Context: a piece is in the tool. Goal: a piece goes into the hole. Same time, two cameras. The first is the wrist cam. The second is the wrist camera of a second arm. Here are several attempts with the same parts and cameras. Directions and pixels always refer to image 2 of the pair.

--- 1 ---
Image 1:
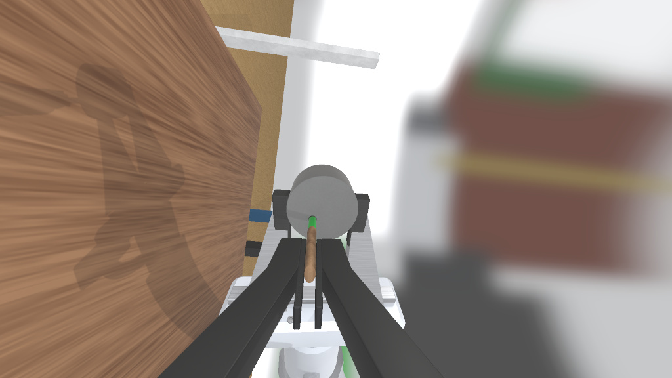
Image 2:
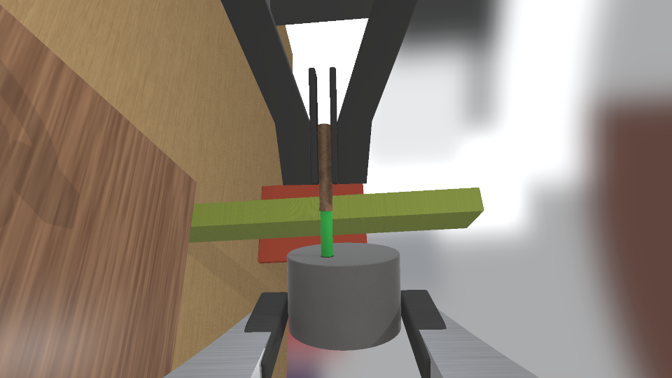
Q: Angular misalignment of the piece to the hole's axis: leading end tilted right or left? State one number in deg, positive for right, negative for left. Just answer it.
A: 0
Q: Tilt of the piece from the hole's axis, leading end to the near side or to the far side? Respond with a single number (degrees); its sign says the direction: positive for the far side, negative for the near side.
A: 0
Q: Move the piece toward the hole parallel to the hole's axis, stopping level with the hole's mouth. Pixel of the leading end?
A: [327, 256]

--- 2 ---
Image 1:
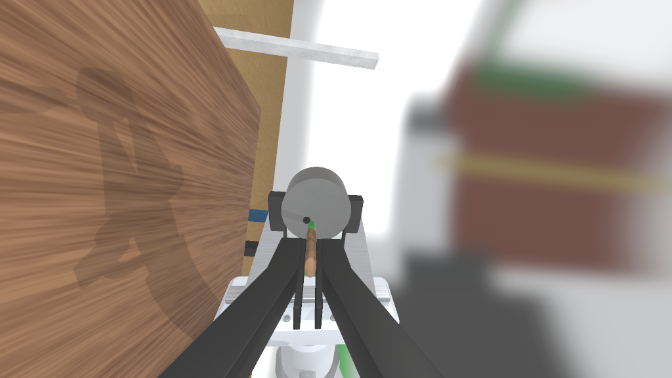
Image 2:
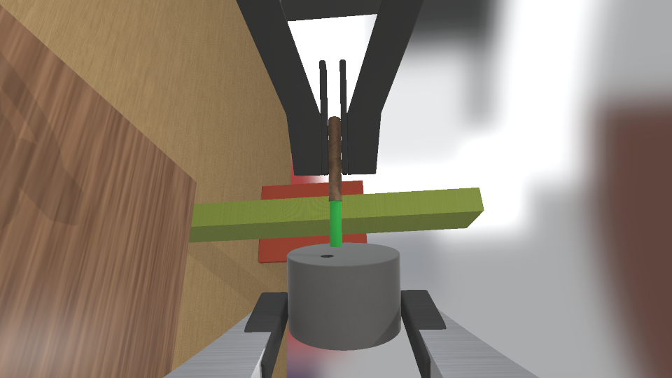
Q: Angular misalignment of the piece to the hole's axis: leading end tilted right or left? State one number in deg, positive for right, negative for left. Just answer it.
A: -1
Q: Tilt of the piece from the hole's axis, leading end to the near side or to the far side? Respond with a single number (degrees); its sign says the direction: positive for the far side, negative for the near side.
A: -8
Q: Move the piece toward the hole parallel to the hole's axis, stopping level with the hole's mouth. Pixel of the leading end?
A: [336, 256]

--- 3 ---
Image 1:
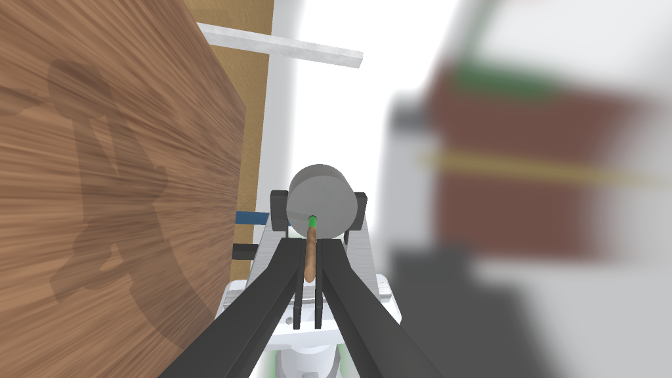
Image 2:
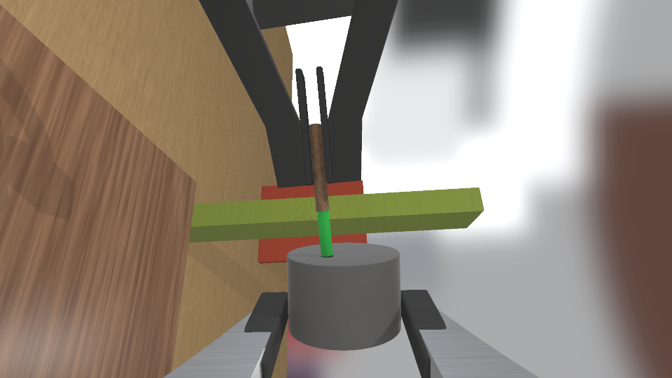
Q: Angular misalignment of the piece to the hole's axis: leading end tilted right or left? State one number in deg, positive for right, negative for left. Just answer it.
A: 4
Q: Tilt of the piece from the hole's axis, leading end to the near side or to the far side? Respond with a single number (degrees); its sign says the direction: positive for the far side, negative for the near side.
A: 0
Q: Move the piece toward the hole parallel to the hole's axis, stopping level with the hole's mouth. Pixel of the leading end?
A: [327, 256]
